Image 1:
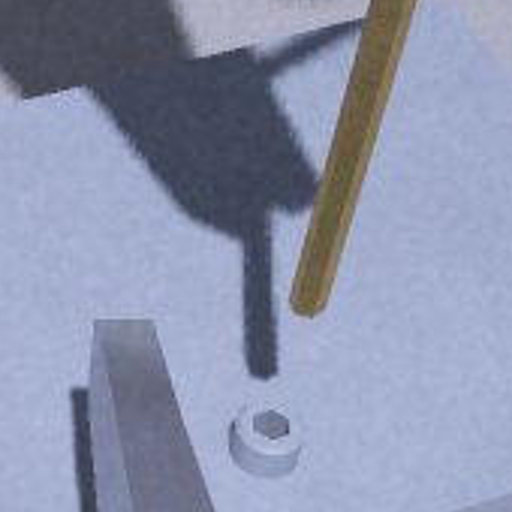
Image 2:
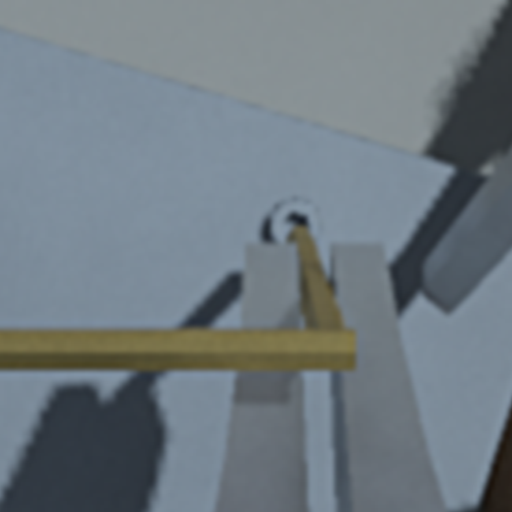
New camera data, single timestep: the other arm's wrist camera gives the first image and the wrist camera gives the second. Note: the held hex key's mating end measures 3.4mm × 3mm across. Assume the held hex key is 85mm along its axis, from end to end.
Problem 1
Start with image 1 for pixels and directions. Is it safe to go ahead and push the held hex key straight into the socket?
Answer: Not yet. Turn the held hex key 17° clockwise, as seen from its rear end. Then guide it straight in.
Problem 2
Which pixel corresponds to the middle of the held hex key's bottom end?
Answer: (306, 306)
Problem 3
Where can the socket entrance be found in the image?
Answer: (271, 424)
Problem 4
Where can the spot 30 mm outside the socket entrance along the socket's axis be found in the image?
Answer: (335, 200)
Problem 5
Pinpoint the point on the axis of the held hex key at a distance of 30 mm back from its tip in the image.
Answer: (381, 44)
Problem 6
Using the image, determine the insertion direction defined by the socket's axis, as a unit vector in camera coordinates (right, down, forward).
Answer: [-0.03, 0.64, 0.77]
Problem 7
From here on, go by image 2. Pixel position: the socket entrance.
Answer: (296, 226)
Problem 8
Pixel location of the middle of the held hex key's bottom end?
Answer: (299, 238)
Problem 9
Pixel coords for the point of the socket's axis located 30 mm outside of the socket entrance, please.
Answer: (303, 250)
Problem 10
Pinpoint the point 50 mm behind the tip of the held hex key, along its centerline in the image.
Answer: (314, 291)
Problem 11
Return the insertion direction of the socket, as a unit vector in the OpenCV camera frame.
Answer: [0.00, -0.15, 0.99]
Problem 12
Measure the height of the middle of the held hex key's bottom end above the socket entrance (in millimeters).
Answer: 16.9 mm
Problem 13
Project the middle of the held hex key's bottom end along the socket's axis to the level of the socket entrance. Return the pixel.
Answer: (296, 225)
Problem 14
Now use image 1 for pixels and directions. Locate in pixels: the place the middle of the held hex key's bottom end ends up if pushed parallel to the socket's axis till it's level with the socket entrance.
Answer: (272, 425)
